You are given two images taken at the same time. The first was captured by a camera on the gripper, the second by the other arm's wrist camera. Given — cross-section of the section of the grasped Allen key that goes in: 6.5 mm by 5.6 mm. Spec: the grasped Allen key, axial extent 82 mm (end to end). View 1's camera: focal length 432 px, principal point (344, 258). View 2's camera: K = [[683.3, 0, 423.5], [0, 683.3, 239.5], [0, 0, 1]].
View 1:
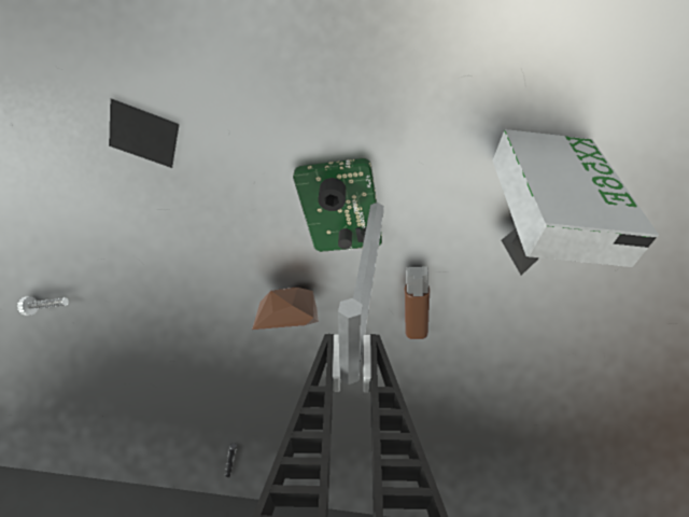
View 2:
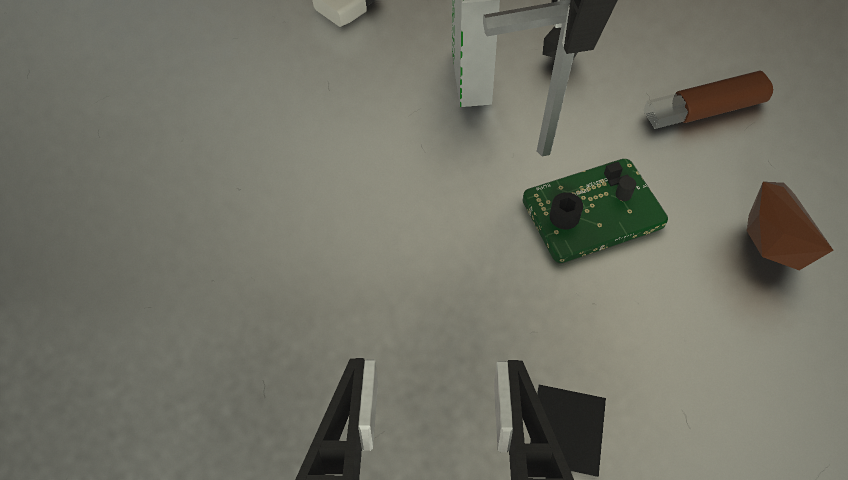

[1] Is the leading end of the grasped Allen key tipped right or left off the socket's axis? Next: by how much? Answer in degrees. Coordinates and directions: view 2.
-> left, 1 degree
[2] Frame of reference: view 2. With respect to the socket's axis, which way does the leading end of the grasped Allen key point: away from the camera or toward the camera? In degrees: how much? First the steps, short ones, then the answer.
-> If it were straight, the grasped Allen key would be seen about 39° from end-on
It's seen about 33° from end-on
Its tail end leans 39 - 33 = 6° toward the camera, so its leading end points away from the camera
Answer: away, 6 degrees
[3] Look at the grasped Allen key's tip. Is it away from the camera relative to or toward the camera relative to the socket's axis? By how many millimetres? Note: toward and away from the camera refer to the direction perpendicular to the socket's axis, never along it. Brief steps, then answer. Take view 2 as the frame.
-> View 2: leading end at (544, 150), socket at (567, 204)
View 1: leading end at (377, 208), socket at (331, 200)
Let g be the gap along the axis, d the offset away from view 2's camera, and s the offset to the right in view 2
s ≈ -13.8 mm
In view 2 it looks 19.1 mm out along the axis: 0.58 g + 0.81 d + 0.03 s = 19.1
In view 1 it looks 19.5 mm across the axis (right is positive): 0.94 d - 0.33 s = 19.5
Solving: g = 11.4 mm, d = 15.9 mm
Answer: away, 15.9 mm
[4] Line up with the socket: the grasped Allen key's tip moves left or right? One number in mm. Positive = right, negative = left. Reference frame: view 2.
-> 13.8
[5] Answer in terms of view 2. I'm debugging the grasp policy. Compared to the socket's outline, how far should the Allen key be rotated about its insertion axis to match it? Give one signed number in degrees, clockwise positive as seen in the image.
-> -9°
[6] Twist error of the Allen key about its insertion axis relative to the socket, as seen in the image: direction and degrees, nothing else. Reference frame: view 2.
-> clockwise 9°
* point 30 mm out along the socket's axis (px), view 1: (326, 246)
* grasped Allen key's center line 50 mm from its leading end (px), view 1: (362, 296)
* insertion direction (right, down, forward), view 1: [0.05, -0.71, 0.70]
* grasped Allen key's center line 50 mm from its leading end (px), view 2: (561, 71)
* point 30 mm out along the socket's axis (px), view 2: (579, 158)
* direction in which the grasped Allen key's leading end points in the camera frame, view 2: [0.04, 0.42, 0.91]
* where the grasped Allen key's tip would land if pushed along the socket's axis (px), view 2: (540, 167)
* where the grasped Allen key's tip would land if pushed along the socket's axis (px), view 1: (377, 191)
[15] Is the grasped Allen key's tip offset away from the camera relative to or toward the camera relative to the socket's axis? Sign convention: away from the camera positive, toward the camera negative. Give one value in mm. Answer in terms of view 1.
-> -6.2
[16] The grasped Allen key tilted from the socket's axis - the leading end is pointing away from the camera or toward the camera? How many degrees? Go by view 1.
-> away, 1 degree
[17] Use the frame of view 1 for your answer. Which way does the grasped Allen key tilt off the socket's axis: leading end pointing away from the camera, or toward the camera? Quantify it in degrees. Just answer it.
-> away, 1 degree
